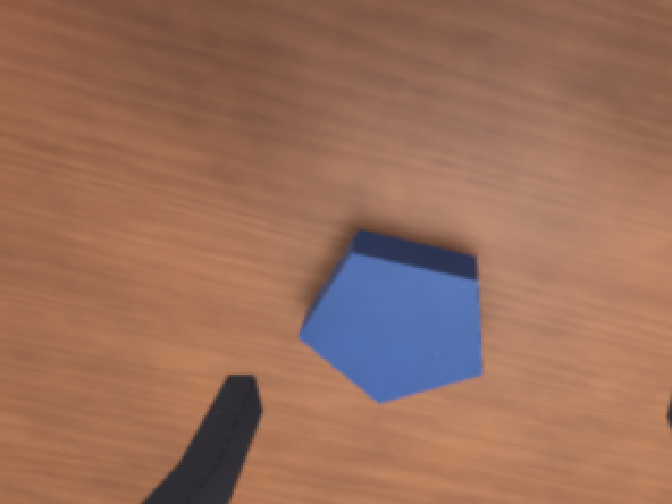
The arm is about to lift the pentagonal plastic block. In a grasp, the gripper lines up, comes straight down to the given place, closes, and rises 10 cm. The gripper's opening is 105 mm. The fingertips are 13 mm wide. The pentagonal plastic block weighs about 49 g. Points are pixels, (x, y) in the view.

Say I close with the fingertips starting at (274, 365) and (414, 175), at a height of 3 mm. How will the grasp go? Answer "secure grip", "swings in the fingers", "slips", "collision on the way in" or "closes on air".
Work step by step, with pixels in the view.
Way in: clear.
The fingers overlap it by 13 mm from their tips.
Width at the pads: 49 mm
Once gripped, the pads press on it about 20° from head-on.
Weight: about 49 g
Center of mass: (399, 320), 28 mm horizontally from the middle of where it's gripped
The pads can hold that.
Answer: secure grip
